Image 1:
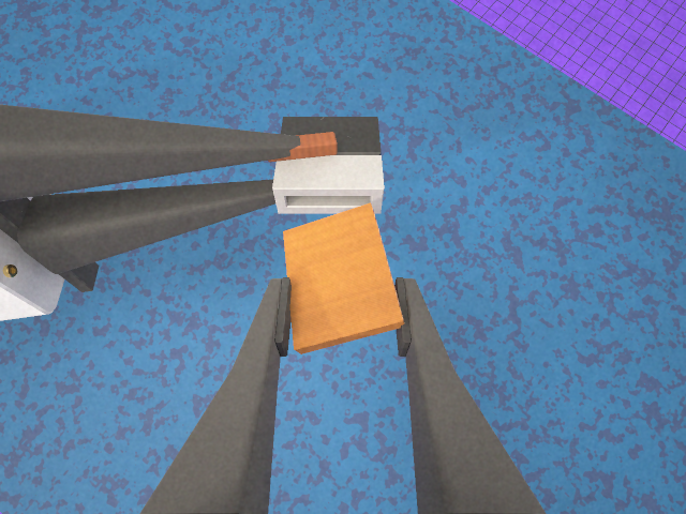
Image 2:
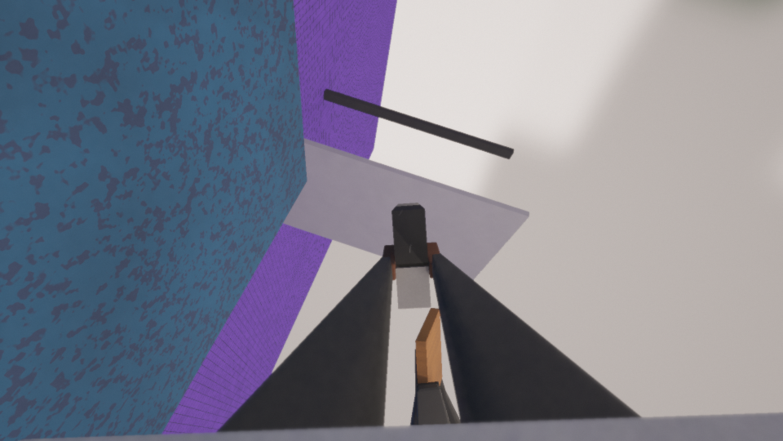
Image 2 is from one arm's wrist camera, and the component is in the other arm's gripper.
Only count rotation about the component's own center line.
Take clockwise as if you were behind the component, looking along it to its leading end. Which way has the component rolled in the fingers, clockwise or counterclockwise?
counterclockwise
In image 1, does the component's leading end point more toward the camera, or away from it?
away
